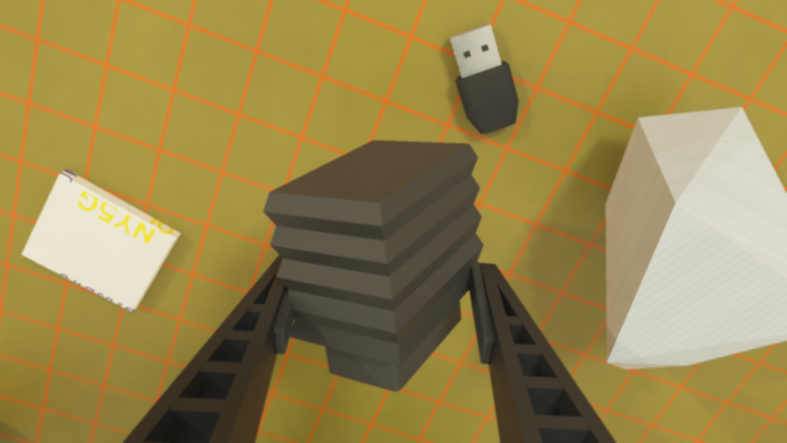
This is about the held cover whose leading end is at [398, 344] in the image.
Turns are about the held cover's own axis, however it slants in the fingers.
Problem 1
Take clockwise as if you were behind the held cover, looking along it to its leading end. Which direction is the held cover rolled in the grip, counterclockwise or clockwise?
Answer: clockwise

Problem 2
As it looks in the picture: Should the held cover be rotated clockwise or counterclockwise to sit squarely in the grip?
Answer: counterclockwise
